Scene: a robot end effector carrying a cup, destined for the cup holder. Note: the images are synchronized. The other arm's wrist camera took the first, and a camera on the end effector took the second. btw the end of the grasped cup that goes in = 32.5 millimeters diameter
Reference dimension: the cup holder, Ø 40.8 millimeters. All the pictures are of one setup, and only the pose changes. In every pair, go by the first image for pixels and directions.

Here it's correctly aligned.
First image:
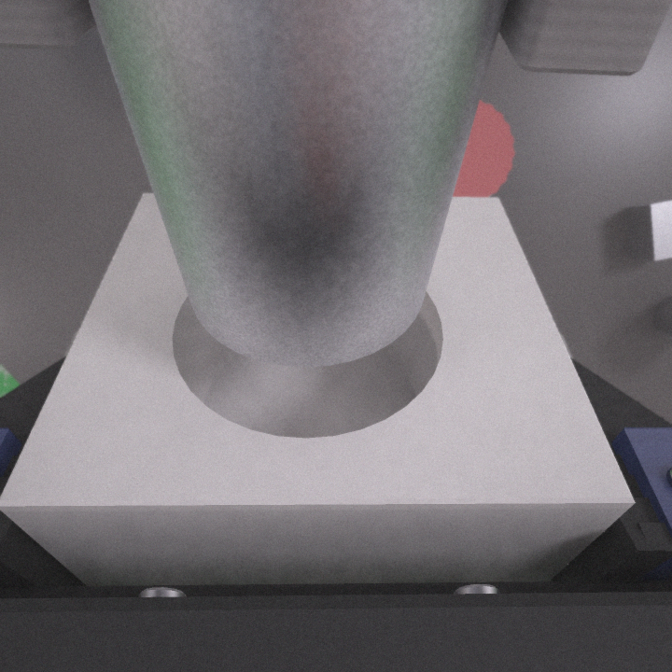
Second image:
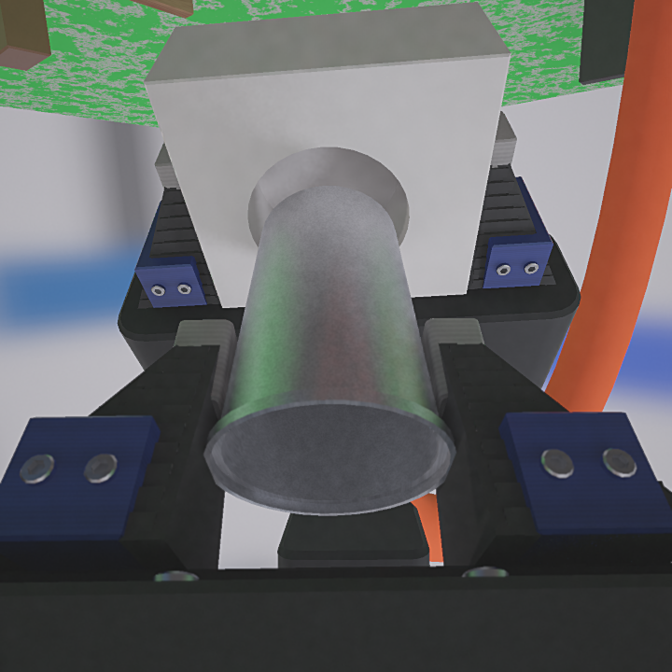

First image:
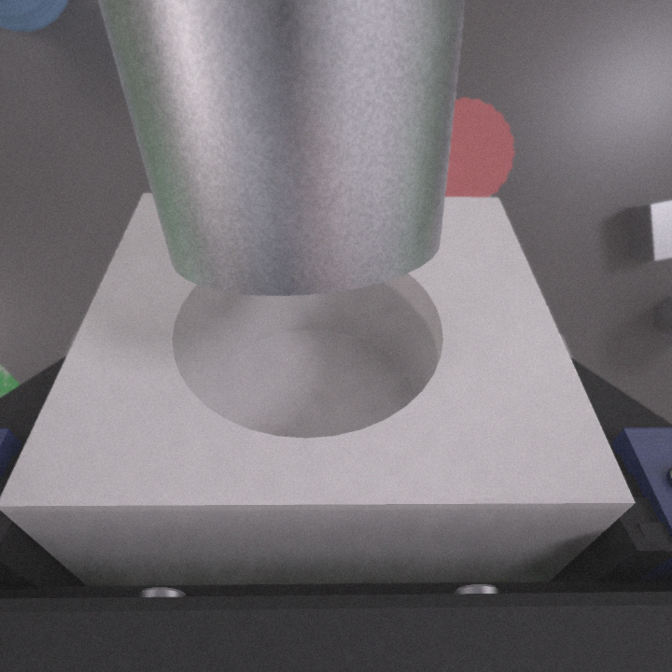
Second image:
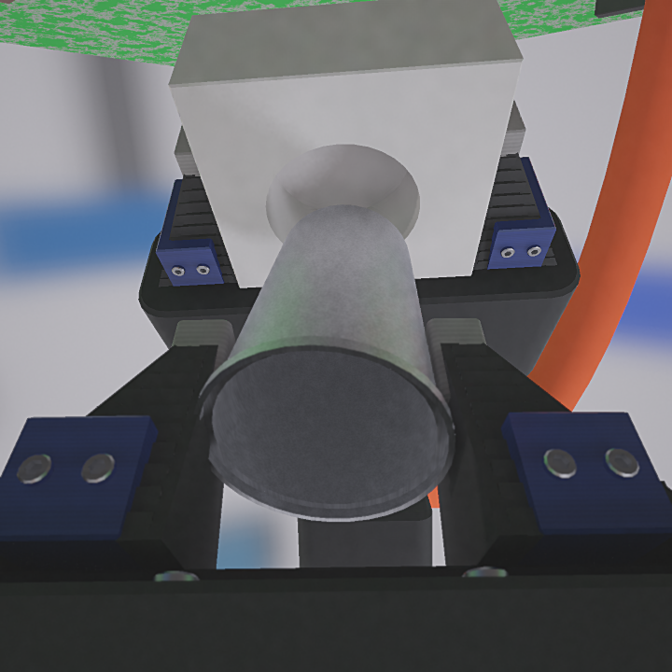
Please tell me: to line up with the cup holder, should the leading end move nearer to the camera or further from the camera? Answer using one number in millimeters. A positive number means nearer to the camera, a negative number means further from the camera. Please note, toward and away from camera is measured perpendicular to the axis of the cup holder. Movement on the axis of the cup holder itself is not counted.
-3

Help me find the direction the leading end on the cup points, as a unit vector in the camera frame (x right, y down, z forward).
[0.05, 0.88, 0.48]

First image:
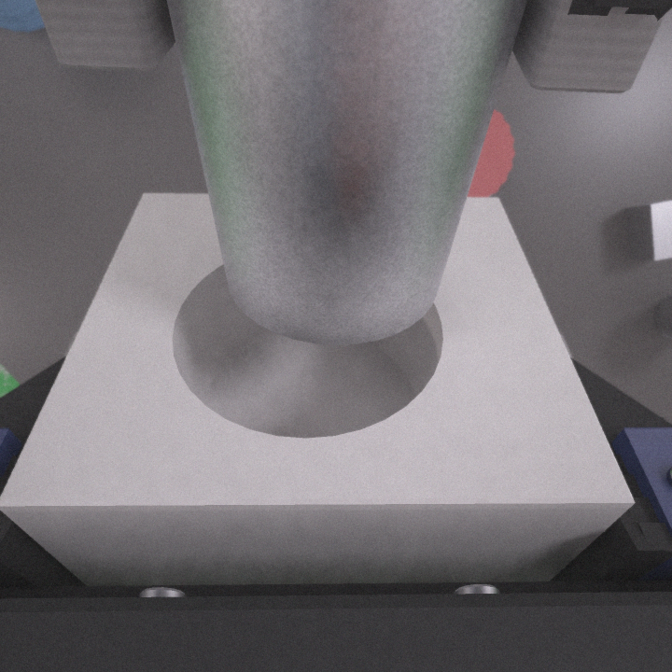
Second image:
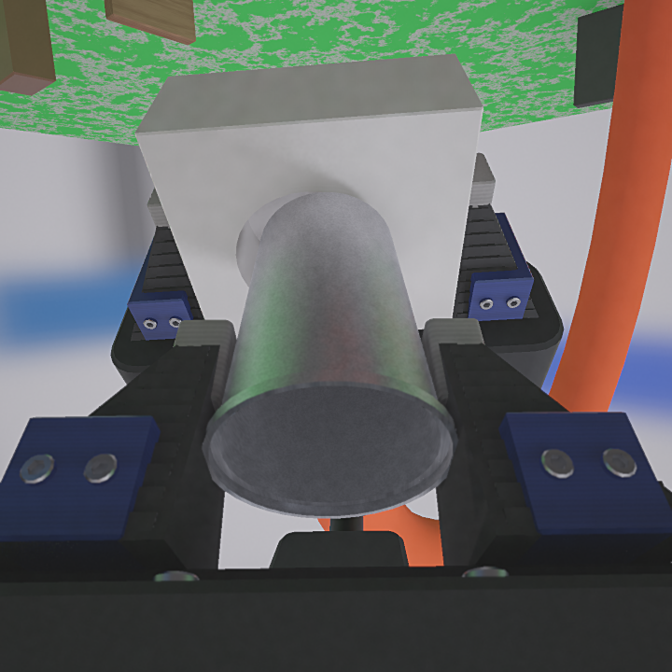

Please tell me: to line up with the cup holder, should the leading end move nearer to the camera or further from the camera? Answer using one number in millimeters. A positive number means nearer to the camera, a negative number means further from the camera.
6

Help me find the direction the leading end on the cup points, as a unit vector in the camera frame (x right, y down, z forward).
[-0.04, 0.71, 0.71]

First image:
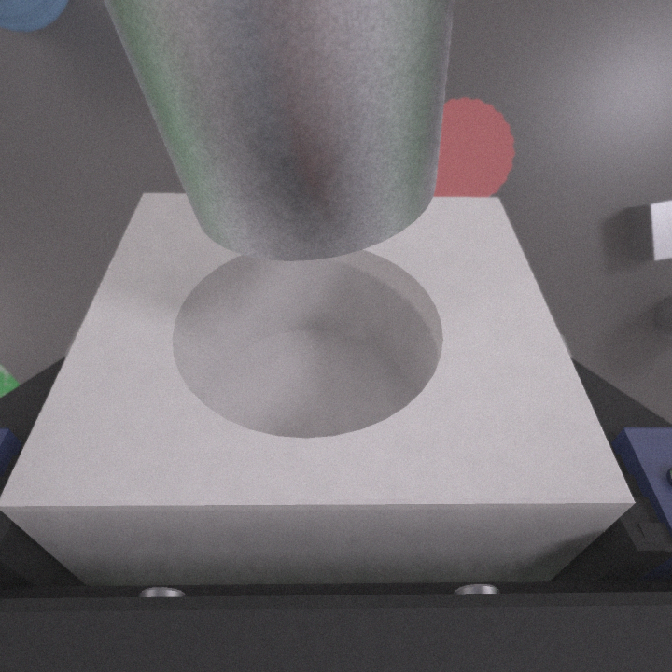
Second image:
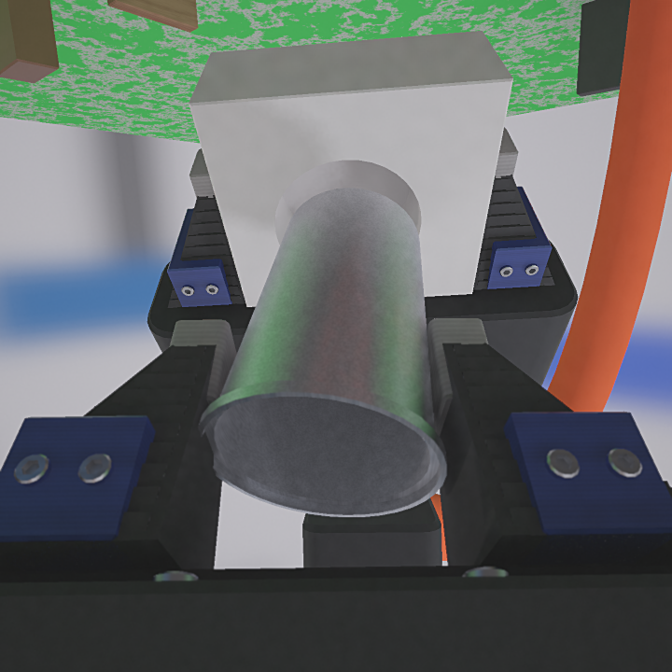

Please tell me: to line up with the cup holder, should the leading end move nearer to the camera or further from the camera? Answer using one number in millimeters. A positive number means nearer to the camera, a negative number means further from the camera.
8

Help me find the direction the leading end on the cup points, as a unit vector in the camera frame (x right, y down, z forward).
[0.11, 0.68, 0.72]
